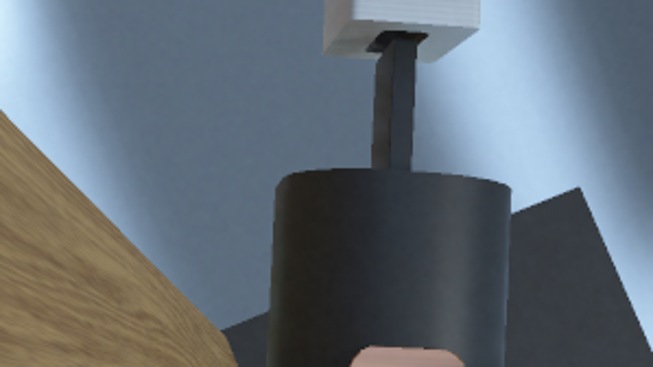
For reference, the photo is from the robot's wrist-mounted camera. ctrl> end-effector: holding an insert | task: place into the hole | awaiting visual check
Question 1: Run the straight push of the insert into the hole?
No. Swing the insert's rear end 4.3° away from the camera, pivoting on its leading end. Then guide it straight in.
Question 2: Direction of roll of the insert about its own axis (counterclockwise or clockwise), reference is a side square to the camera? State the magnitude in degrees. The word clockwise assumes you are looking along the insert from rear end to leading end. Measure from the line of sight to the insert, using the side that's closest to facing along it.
clockwise, 10.5°
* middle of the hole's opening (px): [395, 43]
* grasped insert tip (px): [395, 51]
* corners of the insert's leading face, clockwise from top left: [394, 38], [416, 40], [396, 63], [376, 62]
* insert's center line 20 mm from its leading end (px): [384, 288]
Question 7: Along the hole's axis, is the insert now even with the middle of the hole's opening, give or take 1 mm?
yes
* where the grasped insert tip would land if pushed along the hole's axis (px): [396, 42]
